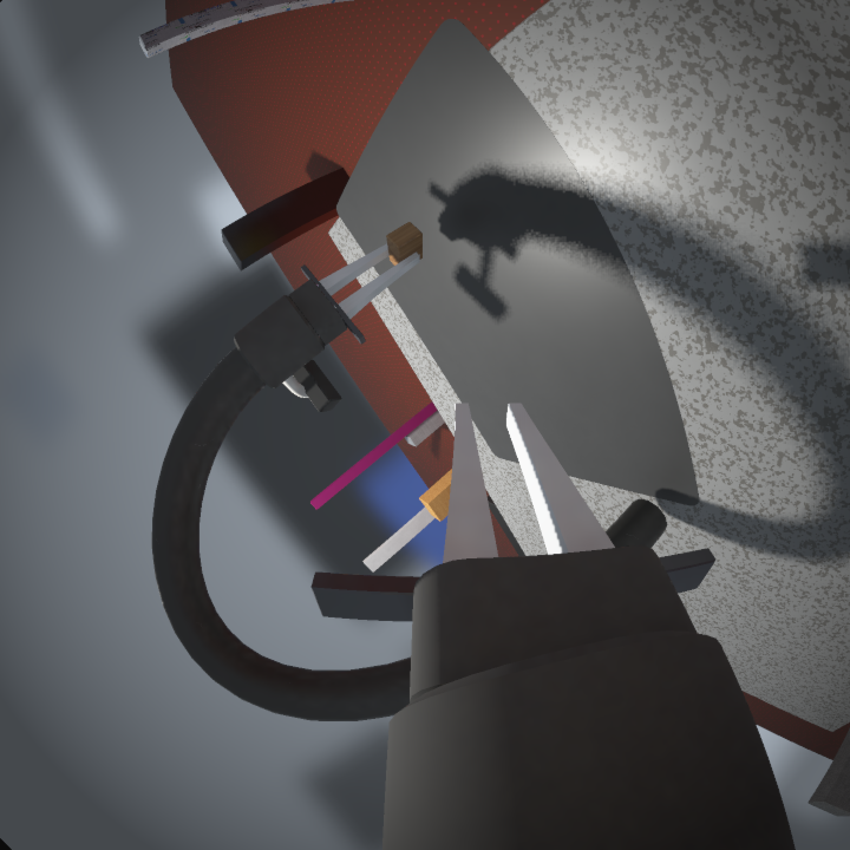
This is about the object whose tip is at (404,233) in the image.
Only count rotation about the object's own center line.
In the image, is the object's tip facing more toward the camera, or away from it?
Toward
